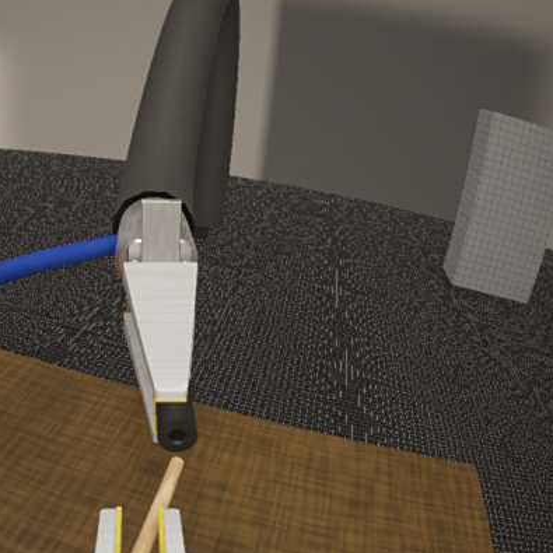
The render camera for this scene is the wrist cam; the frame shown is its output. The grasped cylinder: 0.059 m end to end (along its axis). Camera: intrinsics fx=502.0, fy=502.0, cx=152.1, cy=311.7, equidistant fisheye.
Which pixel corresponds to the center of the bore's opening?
(177, 436)

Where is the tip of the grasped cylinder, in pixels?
(177, 462)

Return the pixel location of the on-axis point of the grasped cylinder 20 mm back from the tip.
(163, 498)

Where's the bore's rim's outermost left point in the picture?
(169, 437)

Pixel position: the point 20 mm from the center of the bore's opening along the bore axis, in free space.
(181, 478)

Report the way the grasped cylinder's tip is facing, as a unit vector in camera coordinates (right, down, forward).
[0.25, -0.27, 0.93]

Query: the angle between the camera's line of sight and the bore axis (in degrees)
39 degrees

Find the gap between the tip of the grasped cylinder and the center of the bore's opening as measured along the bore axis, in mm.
7.9 mm

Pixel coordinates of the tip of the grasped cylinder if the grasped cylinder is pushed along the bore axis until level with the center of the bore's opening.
(175, 446)

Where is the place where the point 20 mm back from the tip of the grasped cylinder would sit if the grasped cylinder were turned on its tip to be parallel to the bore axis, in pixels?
(181, 507)

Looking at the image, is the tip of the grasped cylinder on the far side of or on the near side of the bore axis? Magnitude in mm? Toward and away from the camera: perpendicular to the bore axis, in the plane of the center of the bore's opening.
far side, 4.4 mm

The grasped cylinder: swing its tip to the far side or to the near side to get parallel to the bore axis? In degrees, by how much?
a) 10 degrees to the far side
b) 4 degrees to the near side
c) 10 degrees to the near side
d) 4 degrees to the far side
c

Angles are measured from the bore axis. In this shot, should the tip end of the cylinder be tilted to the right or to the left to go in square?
It should be tilted to the left.

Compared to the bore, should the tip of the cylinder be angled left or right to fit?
Left.
